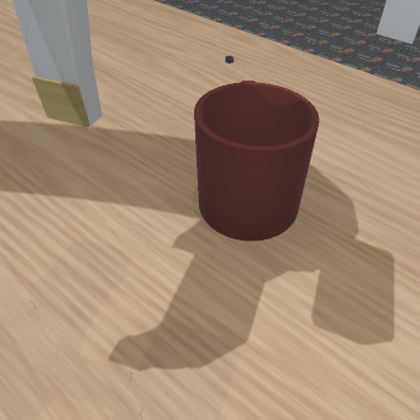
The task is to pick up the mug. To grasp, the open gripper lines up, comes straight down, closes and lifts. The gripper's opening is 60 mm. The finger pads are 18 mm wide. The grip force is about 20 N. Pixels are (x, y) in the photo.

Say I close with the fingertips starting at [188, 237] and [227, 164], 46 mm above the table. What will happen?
It's held firmly, and lifts cleanly.
